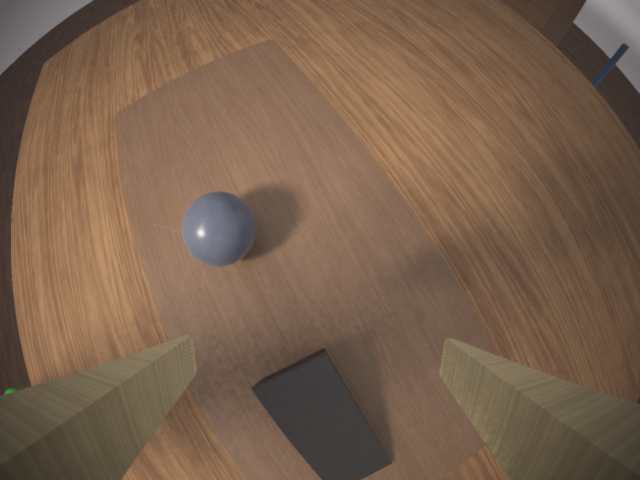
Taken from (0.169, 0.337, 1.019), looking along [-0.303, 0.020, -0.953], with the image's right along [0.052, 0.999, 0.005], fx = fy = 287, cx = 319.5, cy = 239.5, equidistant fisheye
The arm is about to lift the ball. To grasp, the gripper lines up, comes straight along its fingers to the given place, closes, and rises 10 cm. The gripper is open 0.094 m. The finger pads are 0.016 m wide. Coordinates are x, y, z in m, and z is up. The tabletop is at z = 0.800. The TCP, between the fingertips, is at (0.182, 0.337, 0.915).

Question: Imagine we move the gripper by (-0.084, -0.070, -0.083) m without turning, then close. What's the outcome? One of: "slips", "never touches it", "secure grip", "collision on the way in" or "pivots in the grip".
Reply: secure grip
